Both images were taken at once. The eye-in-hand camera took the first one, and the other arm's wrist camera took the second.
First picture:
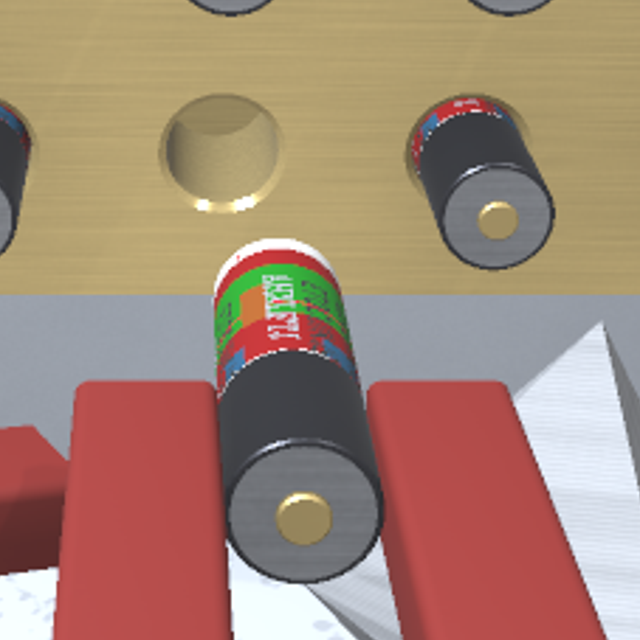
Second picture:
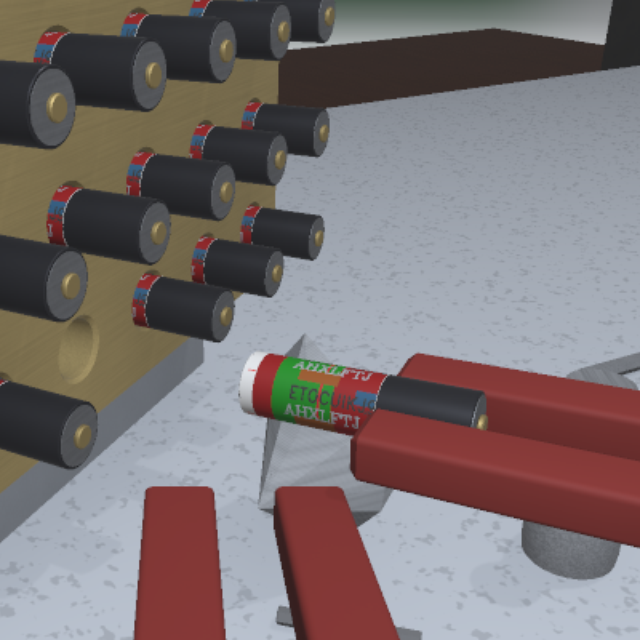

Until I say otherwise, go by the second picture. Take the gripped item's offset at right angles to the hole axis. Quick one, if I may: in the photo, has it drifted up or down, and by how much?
Up, 2 mm
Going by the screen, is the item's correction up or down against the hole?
The correction is down on the screen.
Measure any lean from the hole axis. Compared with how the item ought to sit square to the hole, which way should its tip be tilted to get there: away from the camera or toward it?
Toward it
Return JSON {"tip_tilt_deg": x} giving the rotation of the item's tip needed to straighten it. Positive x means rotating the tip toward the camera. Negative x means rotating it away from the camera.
{"tip_tilt_deg": 2}
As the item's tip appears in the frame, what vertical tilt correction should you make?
Tip tilted up
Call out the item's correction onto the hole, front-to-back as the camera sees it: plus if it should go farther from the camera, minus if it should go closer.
-5 mm
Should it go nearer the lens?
Yes
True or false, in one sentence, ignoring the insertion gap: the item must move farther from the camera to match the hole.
False, it must not move farther from the camera.
